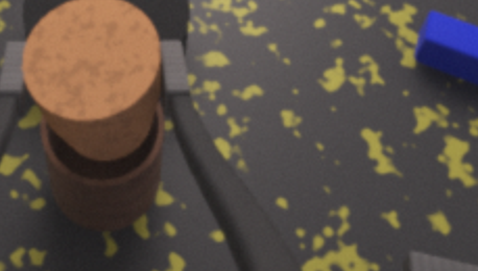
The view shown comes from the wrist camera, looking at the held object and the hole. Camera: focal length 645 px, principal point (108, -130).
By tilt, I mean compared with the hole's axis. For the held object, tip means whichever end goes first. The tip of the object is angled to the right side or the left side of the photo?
It is angled to the right side.

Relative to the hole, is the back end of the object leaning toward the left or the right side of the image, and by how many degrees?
Toward the left side, 6.1 degrees

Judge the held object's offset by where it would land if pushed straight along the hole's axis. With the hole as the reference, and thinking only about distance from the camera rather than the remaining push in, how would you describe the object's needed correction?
Further from the camera

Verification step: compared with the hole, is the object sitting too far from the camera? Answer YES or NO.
NO

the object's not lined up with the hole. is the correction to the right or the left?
to the left

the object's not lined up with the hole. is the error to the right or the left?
to the right

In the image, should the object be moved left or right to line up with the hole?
Left
